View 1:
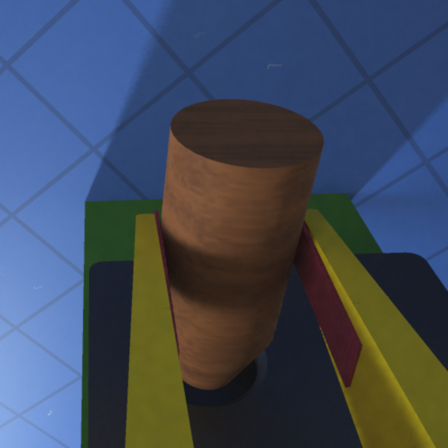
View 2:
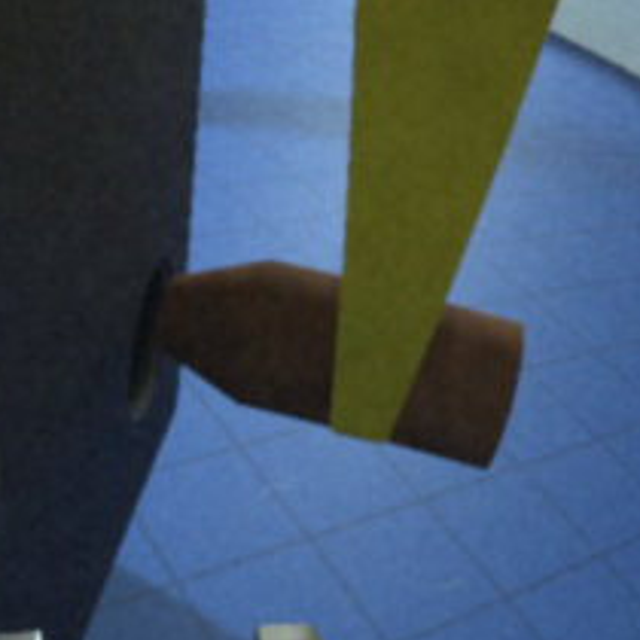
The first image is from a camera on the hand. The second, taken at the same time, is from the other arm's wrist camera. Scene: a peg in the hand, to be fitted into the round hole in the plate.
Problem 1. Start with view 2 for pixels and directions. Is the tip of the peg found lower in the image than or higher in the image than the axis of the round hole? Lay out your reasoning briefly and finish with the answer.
Tip at (168, 312), round hole at (152, 338)
Gap along the axis ≈ 2.6 mm
Pushed straight in, it lands at (154, 310)
Its miss has a component of 28.4 px up in the image
Scale that way ≈ 5.31 px/mm
Offset = 28.4 / 5.31 = 5.3 mm
Answer: higher
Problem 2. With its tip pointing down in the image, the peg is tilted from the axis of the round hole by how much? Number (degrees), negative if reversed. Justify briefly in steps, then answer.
Tip at (168, 312)
50 mm back along its center line: (436, 378)
If it were straight, that would be at (437, 369)
The difference has a component of 8.5 px down in the image
At about 5.54 px/mm, that's 8.5 / 5.54 = 1.5 mm
Its back end leans asin(1.5 / 50) = 2° that way, so its tip points up in the image
Answer: -2
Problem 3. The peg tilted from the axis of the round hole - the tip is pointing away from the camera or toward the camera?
away
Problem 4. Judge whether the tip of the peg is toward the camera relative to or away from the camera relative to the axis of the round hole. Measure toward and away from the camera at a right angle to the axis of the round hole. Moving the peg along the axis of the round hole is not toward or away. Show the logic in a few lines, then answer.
View 2: tip at (168, 312), round hole at (152, 338)
View 1: tip at (204, 366), round hole at (201, 354)
Let g be the gap along the axis, d the offset away from view 2's camera, and s the offset downward in view 2
s ≈ -5.3 mm
In view 2 it looks 2.0 mm out along the axis: 0.98 g + 0.2 d = 2.0
In view 1 it looks 0.8 mm across the axis (right is positive): -0.92 d + 0.39 s = 0.8
Solving: g = 2.7 mm, d = -3.1 mm
Answer: toward
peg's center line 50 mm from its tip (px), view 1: (235, 188)
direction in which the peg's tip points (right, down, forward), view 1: [-0.01, 0.82, 0.58]
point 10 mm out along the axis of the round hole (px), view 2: (204, 348)
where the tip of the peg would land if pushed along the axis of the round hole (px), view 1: (203, 374)
